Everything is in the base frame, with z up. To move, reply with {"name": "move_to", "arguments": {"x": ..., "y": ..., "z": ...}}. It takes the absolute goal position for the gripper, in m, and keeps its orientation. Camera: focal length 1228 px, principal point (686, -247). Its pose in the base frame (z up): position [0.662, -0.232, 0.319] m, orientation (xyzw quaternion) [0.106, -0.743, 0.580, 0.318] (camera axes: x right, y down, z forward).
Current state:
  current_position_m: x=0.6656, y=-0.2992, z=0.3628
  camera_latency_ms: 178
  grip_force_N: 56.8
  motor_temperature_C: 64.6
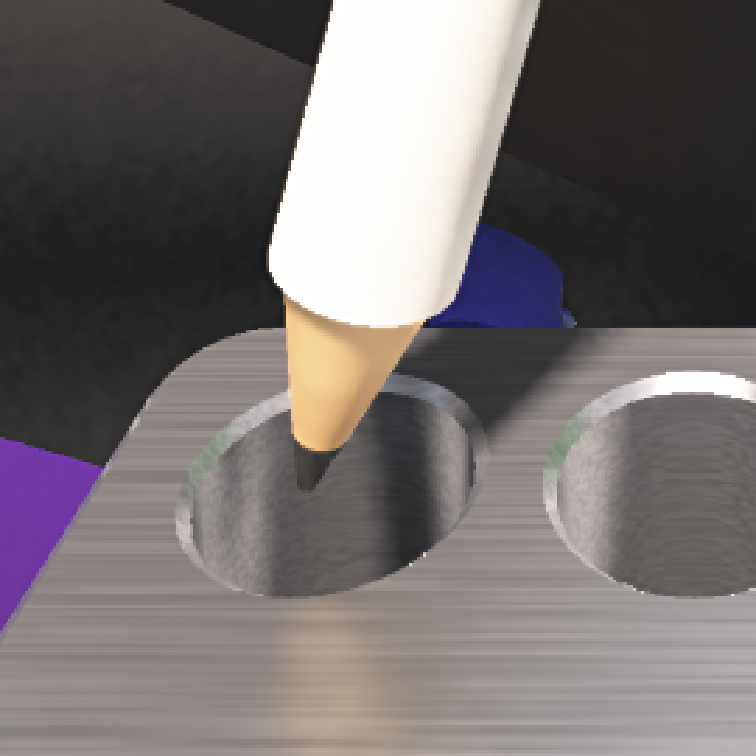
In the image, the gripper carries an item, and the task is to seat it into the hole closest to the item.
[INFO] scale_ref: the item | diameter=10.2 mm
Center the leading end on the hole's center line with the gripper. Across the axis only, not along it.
{"name": "move_to", "arguments": {"x": 0.6643, "y": -0.3019, "z": 0.3633}}

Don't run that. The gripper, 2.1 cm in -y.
{"name": "move_to", "arguments": {"x": 0.6656, "y": -0.3202, "z": 0.3628}}
